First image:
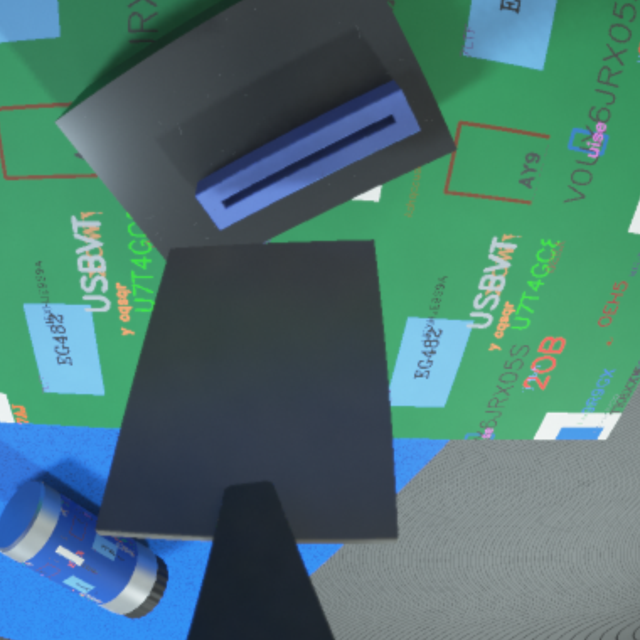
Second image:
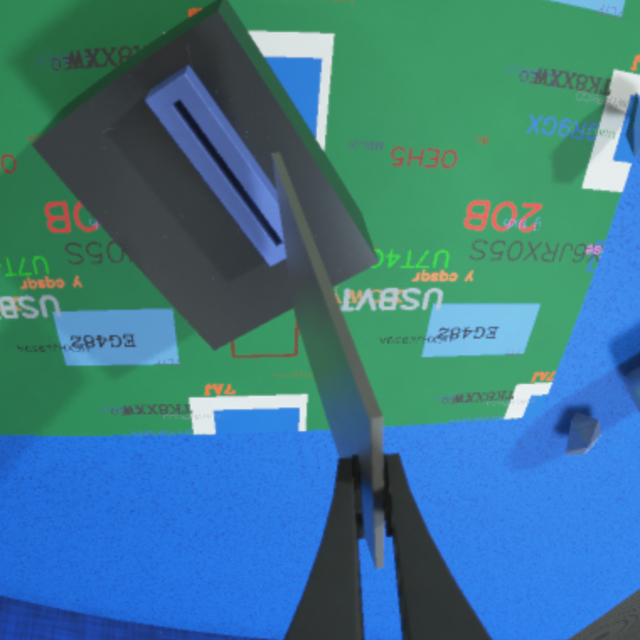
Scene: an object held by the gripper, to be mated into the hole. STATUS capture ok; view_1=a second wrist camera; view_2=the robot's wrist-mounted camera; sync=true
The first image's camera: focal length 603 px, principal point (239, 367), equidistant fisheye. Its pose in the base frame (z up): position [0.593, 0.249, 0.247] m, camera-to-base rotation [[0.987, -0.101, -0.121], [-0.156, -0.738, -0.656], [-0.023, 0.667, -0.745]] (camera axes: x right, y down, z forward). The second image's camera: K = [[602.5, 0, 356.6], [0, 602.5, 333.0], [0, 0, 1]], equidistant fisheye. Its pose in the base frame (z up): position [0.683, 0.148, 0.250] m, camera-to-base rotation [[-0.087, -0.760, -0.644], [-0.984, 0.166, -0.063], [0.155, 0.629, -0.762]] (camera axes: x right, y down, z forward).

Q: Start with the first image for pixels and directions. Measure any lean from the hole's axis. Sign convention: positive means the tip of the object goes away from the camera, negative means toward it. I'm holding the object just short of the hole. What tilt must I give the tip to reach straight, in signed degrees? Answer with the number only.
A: 7

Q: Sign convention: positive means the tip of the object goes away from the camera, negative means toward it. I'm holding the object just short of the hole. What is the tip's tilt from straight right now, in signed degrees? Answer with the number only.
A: -7

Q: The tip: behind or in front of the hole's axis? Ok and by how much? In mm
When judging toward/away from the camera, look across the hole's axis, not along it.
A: 16.8 mm behind

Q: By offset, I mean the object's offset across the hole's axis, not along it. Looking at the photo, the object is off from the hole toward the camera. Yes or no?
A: No

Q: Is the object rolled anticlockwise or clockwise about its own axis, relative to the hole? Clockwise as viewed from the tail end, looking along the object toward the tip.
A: Clockwise

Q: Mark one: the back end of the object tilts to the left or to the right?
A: left

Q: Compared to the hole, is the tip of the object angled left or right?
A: Right.

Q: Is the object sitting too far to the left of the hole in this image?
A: Yes

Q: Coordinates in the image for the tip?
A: (270, 245)

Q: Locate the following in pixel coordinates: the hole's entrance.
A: (306, 161)

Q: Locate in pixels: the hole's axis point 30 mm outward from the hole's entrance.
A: (313, 200)

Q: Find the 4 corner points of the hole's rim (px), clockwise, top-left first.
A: (220, 201), (391, 114), (395, 122), (225, 208)

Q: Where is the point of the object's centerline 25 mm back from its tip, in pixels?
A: (265, 298)

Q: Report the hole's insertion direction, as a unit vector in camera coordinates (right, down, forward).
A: [0.02, -0.67, 0.74]

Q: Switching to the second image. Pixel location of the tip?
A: (287, 241)

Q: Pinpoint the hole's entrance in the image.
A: (230, 177)

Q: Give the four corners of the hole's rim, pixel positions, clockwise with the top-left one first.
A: (171, 105), (179, 99), (283, 242), (275, 246)

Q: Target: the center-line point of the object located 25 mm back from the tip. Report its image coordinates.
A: (303, 289)

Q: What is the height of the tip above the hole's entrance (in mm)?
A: 25.2

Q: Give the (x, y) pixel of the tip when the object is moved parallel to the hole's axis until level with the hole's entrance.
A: (283, 206)

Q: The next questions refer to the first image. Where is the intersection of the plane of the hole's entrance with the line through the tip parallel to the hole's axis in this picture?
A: (269, 209)
